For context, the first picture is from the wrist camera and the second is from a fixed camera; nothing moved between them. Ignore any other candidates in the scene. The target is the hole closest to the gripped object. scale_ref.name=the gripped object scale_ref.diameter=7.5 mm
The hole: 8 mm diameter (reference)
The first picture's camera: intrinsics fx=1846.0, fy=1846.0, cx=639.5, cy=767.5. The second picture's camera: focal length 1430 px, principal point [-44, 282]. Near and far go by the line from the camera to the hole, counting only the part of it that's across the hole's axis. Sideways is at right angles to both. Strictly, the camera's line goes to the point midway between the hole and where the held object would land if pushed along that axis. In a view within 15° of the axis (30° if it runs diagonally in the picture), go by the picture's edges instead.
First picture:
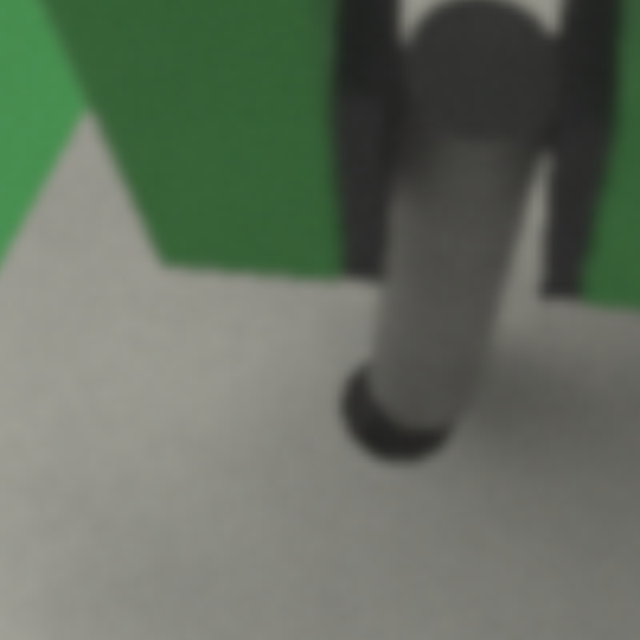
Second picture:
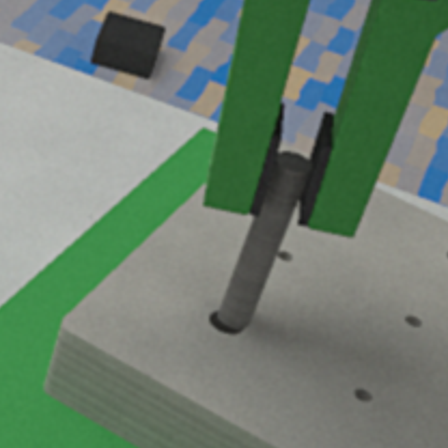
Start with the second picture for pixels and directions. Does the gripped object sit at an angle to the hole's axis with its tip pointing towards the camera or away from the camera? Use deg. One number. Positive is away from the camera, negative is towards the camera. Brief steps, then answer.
If it were straight, the gripped object would be seen about 53° from end-on
It's seen about 53° from end-on
Its rear end leans 53 - 53 = 0°
So: 0
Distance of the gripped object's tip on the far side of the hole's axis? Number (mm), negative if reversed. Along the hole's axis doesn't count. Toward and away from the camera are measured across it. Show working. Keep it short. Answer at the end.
The second picture: tip at [234, 317], hole at [226, 322]
The first picture: tip at [423, 377], hole at [399, 407]
Let g be the gap along the axis, d the offset away from the second picture's camera, and s the offset to the right in the second picture
s ≈ 1.1 mm
In the second picture it looks 1.6 mm out along the axis: 0.79 g + 0.61 d = 1.6
In the first picture it looks 2.3 mm out along the axis: 0.32 g + 0.94 d - 0.06 s = 2.3
Solving: g = 0.1 mm, d = 2.5 mm
So: 2.5
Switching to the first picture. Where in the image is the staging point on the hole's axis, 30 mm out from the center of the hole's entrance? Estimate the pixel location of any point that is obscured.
[430, 220]
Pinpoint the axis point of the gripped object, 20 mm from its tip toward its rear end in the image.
[447, 258]
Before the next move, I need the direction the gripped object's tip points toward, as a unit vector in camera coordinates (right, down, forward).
[-0.18, 0.13, 0.97]
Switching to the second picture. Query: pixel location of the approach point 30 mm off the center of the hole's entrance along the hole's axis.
[268, 213]
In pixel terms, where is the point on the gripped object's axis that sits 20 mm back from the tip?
[261, 246]
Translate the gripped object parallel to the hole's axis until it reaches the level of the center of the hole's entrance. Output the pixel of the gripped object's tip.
[234, 317]
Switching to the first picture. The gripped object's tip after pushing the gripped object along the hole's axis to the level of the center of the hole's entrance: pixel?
[423, 377]
